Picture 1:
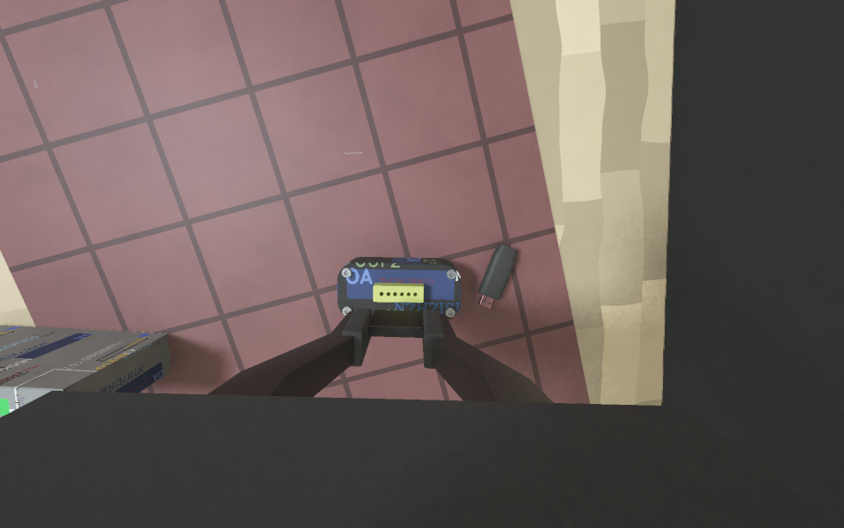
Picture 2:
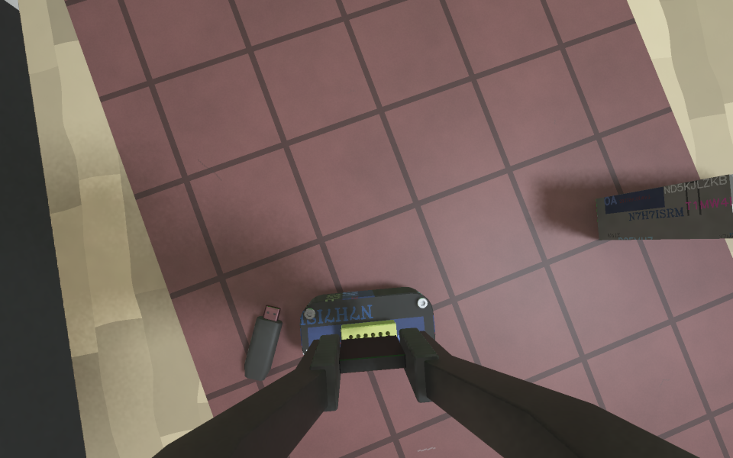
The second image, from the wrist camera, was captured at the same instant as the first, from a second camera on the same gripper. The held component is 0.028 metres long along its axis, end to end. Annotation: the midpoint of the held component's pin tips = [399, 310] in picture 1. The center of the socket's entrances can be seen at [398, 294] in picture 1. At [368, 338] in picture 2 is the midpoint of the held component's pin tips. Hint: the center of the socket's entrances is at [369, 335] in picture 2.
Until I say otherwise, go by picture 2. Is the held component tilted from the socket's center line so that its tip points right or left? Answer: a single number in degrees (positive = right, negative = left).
0
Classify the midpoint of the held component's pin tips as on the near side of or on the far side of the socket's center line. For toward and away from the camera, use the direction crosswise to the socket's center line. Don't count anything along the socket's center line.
near side
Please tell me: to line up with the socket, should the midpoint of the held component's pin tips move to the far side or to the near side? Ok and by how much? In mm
3.8 mm to the far side
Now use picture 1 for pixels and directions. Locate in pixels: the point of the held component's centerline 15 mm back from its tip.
[397, 321]
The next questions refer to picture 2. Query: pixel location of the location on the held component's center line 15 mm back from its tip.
[370, 350]
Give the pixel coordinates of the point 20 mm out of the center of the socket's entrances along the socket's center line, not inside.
[371, 349]
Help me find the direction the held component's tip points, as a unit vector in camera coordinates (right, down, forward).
[-0.05, 0.05, 1.00]
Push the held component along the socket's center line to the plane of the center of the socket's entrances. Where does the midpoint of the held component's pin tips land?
[366, 327]
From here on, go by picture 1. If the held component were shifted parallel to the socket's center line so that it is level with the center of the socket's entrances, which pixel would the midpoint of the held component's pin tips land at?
[400, 301]
